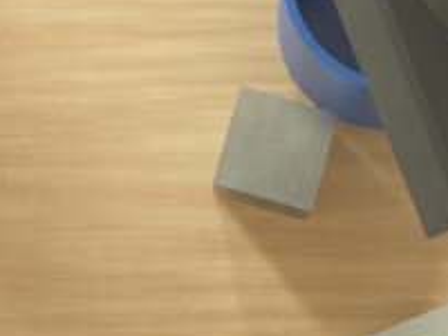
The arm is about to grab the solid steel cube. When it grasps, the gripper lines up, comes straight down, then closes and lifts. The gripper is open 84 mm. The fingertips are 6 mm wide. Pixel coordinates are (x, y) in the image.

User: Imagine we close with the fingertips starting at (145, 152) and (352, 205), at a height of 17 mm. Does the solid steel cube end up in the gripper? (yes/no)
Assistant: yes
